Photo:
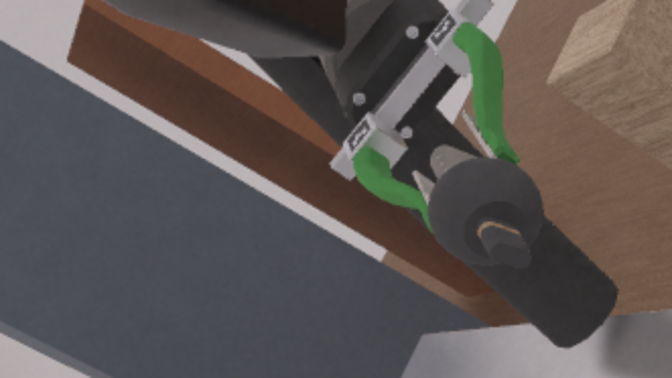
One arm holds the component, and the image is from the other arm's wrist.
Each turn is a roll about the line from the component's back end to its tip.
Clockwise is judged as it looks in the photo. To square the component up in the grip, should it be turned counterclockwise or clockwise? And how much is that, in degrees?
clockwise, 14°
